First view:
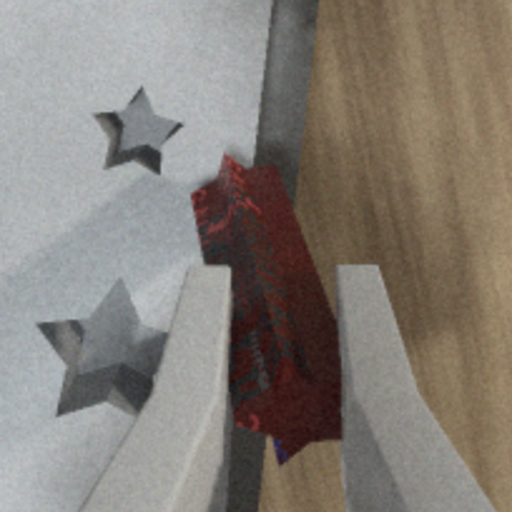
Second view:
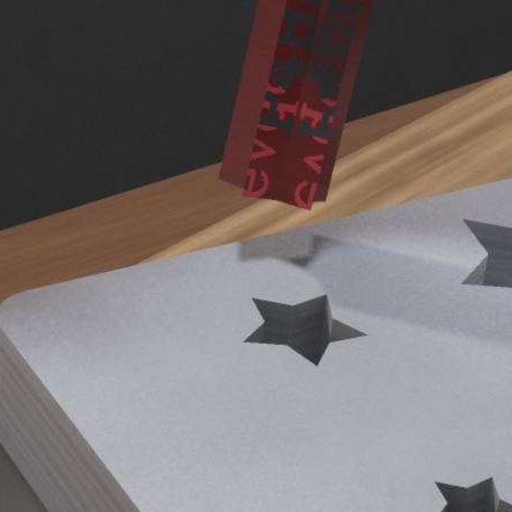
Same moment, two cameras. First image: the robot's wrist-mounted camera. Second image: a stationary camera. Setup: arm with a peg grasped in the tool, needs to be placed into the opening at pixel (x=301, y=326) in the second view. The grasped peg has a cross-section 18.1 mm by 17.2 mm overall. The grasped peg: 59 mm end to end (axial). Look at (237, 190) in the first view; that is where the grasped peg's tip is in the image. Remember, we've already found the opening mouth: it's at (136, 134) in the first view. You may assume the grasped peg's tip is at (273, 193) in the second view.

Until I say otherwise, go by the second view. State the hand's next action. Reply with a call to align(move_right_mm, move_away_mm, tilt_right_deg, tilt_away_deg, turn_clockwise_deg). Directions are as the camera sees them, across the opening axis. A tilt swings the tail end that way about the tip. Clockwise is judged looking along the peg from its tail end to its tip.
align(6.8, -22.7, -7, -20, 24)
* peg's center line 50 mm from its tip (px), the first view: (288, 369)
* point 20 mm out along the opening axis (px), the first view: (121, 153)
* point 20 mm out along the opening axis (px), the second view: (314, 217)
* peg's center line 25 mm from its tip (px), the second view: (308, 43)
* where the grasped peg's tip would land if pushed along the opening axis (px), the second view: (268, 244)
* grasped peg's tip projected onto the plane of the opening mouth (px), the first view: (238, 179)
